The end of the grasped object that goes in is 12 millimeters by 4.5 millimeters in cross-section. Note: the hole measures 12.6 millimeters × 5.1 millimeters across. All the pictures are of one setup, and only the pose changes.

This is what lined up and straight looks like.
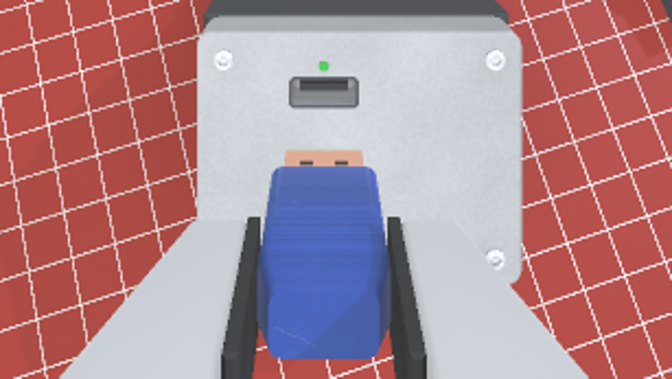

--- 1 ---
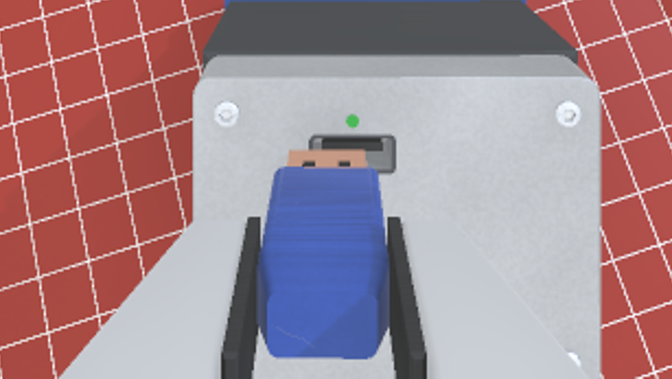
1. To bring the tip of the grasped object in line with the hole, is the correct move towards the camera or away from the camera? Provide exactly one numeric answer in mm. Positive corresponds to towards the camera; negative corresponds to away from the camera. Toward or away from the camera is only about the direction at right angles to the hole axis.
0.9
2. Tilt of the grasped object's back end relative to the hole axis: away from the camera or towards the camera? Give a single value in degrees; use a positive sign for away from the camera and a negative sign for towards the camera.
-0.2
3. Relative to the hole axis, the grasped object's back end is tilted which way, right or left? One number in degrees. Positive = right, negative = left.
-0.6
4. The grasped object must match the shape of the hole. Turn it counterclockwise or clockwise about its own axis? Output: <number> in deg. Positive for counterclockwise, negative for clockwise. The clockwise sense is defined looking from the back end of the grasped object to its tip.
0.1

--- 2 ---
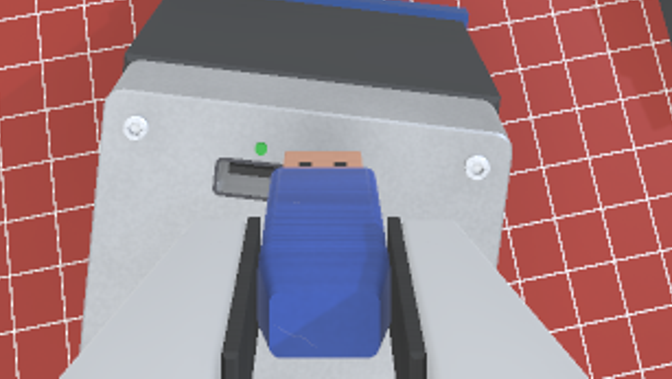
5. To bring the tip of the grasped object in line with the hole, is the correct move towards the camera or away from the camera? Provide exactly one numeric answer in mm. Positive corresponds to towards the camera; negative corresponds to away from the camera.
-3.8
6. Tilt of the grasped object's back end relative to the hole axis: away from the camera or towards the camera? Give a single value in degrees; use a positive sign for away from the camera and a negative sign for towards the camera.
-4.8
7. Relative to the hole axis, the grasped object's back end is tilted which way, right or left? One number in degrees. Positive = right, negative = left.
0.3
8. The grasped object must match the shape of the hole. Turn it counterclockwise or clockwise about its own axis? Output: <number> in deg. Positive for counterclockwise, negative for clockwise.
-6.6

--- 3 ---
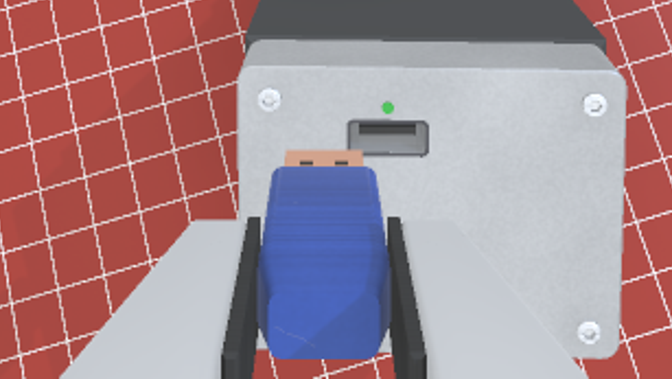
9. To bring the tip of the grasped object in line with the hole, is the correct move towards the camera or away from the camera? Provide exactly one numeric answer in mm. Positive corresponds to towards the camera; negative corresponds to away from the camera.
-0.1
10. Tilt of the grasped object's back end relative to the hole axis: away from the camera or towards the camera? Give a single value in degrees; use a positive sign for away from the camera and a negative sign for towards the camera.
-4.8
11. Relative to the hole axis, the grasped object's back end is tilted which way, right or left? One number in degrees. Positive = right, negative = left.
2.5
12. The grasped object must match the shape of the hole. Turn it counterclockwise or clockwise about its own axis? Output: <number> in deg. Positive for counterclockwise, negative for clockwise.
0.0

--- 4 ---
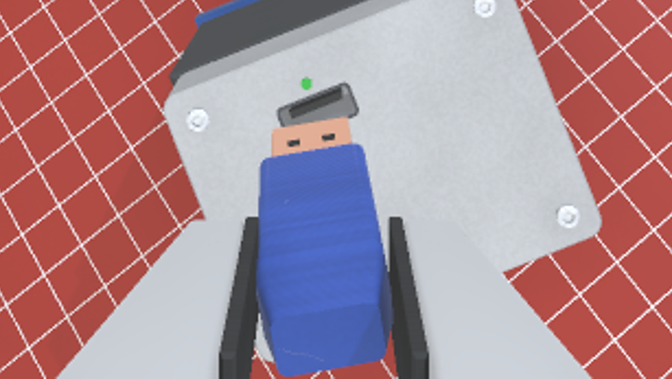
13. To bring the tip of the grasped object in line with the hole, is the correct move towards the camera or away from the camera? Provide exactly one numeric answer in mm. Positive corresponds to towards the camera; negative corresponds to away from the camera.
-1.5
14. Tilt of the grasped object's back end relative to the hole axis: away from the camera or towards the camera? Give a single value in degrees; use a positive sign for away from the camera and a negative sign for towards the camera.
7.9
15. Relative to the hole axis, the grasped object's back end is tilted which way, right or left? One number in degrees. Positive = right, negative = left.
3.4
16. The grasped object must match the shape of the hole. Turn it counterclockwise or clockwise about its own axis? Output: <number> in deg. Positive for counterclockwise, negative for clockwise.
12.9

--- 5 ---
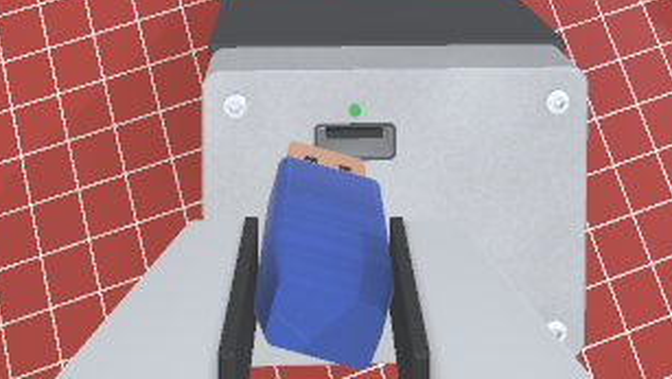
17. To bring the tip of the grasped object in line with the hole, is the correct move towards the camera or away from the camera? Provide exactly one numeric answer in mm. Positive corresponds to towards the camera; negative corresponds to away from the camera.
-0.8
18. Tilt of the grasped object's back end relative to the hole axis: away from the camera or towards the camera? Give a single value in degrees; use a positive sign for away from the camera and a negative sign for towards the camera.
-2.5
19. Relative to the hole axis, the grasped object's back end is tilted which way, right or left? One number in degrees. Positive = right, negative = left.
-1.8
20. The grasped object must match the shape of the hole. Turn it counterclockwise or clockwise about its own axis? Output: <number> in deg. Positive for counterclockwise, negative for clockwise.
15.3

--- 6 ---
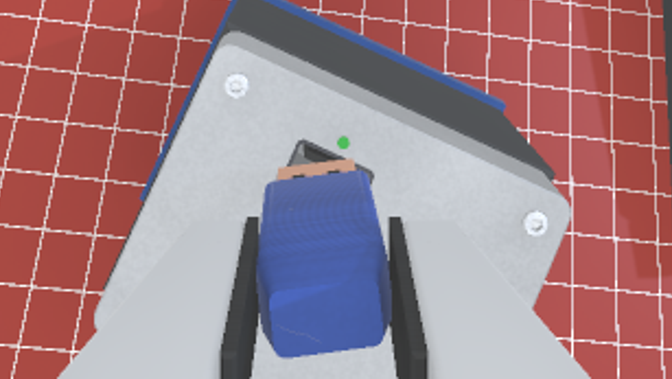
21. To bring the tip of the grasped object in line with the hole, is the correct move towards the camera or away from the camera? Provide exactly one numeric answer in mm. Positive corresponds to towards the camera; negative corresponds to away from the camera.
-1.4
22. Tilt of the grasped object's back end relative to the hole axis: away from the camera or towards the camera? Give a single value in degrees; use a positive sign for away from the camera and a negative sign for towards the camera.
-0.1
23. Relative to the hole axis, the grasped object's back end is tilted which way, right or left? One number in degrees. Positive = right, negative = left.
0.1
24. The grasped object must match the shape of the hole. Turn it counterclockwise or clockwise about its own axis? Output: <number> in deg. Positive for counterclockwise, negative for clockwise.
-31.3

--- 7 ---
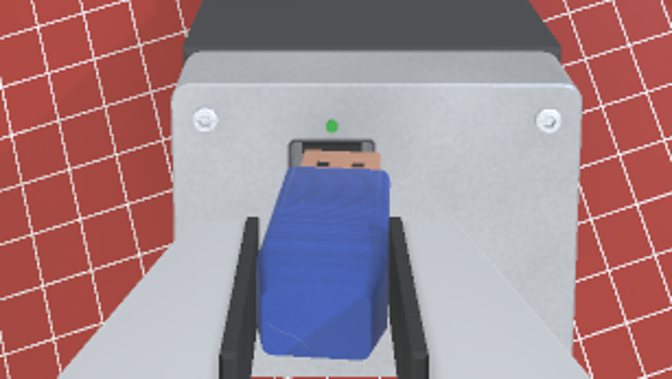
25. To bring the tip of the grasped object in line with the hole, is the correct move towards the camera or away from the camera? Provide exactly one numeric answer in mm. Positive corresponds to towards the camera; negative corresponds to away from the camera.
0.6
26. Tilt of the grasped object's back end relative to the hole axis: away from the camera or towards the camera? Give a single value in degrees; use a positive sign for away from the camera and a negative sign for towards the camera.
-7.7
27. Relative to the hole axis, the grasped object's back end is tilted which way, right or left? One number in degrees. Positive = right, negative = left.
-4.7
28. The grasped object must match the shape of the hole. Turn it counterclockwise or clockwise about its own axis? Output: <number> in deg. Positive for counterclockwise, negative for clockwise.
0.0
